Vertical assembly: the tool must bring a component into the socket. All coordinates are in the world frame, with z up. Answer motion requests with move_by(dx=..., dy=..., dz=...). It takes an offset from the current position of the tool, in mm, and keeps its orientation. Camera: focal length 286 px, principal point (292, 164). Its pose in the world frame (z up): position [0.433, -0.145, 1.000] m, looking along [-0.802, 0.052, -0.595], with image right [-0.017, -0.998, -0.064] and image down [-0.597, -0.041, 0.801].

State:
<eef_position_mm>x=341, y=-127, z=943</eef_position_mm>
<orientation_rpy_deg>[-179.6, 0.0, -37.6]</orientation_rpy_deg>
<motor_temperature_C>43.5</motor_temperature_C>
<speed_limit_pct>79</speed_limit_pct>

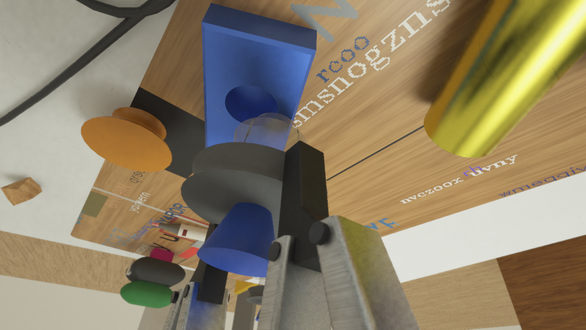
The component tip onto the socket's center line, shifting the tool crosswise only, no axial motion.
move_by(dx=9, dy=10, dz=0)
